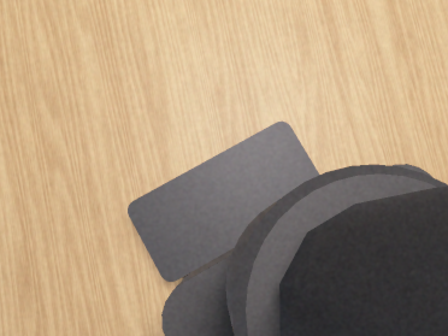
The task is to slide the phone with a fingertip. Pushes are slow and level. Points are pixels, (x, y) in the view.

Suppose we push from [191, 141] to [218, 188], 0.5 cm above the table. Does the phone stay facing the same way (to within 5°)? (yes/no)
yes
